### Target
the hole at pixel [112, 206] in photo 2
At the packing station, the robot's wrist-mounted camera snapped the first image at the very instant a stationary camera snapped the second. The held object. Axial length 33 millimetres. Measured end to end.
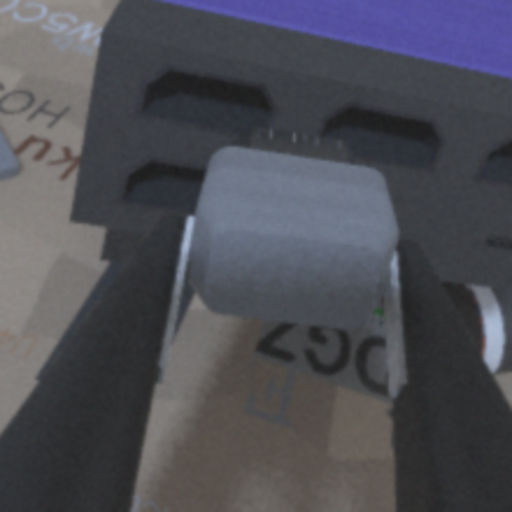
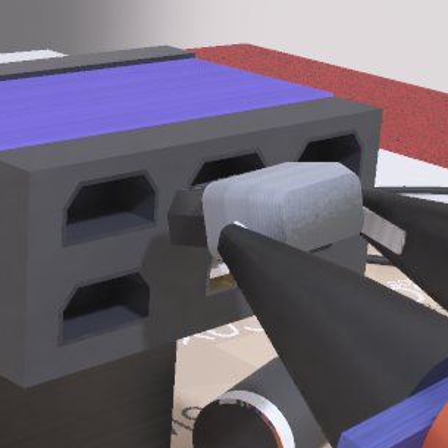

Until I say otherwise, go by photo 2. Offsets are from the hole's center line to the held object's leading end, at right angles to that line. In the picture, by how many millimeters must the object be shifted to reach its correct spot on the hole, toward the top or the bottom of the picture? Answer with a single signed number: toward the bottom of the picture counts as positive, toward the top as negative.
+7 mm

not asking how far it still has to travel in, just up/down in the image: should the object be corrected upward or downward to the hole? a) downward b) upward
a

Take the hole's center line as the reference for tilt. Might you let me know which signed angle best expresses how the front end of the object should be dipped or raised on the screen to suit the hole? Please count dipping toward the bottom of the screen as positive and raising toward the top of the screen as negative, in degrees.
-11°

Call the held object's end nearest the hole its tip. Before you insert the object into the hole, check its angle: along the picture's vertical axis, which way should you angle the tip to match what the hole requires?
Up

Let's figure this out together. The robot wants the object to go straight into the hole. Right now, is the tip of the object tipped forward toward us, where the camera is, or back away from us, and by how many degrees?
Back away from us, 7 degrees.

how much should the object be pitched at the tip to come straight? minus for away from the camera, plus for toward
+7°

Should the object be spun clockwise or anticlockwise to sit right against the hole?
clockwise

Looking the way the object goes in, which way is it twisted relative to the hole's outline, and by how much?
Counterclockwise, 3°

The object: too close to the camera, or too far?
Too far

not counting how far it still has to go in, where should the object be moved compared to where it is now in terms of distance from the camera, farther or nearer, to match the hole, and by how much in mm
nearer, 16 mm
